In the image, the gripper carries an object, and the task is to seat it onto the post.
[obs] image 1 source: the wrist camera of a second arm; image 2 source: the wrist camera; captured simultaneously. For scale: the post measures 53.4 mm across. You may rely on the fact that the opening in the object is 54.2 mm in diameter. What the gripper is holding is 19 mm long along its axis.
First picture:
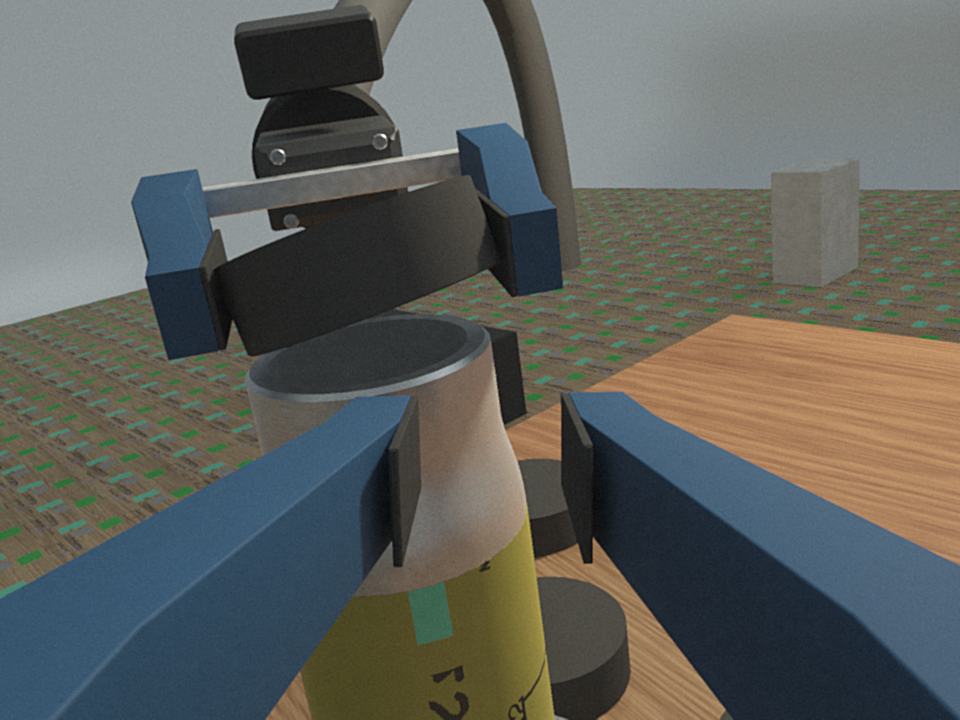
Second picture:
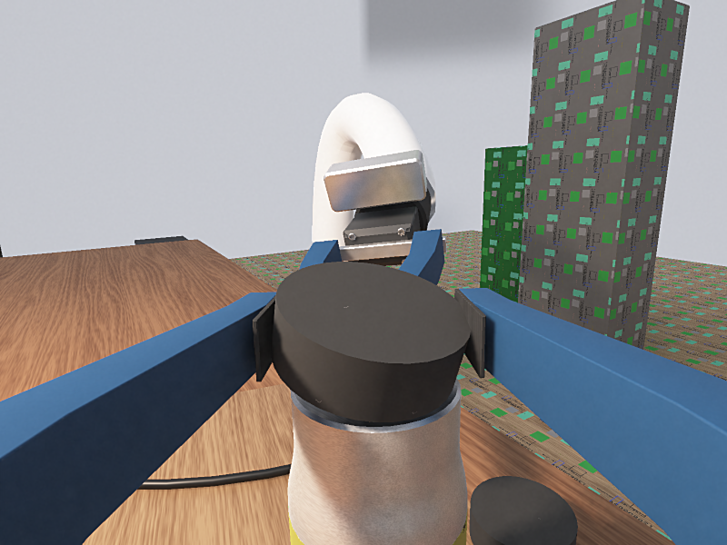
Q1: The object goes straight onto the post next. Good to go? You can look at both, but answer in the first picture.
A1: No. Swing the object's top 11° to the right and 11° toward the viewer, pivoting on its leading end. Shift the object 3 mm to the left. Then guide it straight on.
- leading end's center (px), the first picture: [376, 307]
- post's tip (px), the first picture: [368, 349]
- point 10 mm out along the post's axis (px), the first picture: [360, 305]
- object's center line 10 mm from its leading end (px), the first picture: [359, 263]
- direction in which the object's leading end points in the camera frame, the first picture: [0.35, 0.93, 0.15]
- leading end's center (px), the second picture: [364, 355]
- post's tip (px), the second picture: [375, 380]
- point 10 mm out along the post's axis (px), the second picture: [374, 351]
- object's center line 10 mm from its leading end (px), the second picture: [369, 328]
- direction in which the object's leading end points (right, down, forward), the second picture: [-0.16, 0.89, 0.42]
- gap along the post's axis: 9 mm
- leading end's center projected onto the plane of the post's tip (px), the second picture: [364, 381]
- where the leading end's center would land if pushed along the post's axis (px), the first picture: [383, 346]
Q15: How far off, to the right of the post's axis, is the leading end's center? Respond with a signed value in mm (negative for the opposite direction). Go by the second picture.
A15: -3
